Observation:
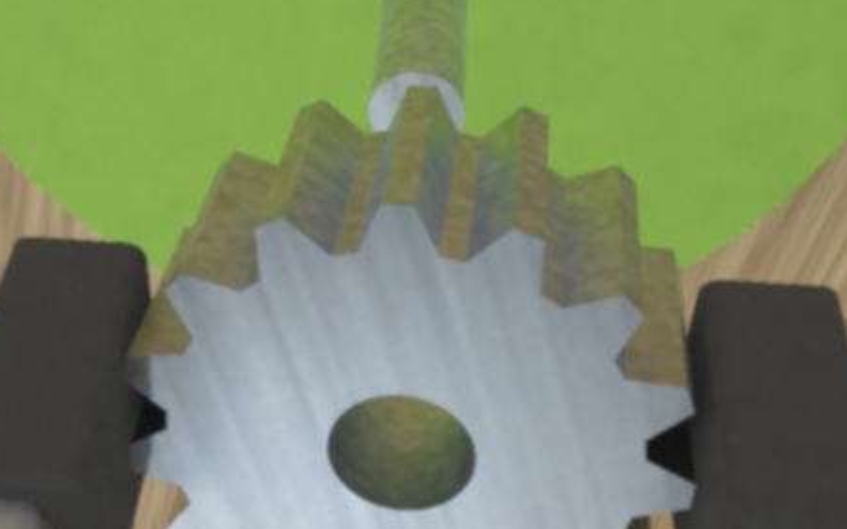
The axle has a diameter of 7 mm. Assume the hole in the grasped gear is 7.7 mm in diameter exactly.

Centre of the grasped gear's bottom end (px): [423, 315]
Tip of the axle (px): [416, 114]
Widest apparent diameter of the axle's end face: 95 px
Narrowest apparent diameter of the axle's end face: 81 px
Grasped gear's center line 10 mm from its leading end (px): [406, 423]
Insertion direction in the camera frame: [0.08, -0.60, 0.79]
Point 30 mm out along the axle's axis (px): [395, 392]
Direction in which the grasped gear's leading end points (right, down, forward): [0.14, -0.54, 0.83]

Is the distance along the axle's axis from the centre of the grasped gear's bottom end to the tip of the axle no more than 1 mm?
No
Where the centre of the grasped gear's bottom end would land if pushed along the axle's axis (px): [436, 95]
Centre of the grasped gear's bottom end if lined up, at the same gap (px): [399, 335]

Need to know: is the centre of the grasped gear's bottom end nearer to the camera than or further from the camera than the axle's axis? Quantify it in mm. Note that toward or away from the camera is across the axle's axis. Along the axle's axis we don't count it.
Nearer, 1.6 mm

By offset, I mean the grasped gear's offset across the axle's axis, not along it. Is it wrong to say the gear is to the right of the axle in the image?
No

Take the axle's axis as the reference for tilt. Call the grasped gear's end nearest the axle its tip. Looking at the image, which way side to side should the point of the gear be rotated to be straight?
Left

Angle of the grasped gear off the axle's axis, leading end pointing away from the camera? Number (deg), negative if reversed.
4

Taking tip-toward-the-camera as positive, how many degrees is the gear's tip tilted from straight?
-4 degrees
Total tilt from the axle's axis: 6°
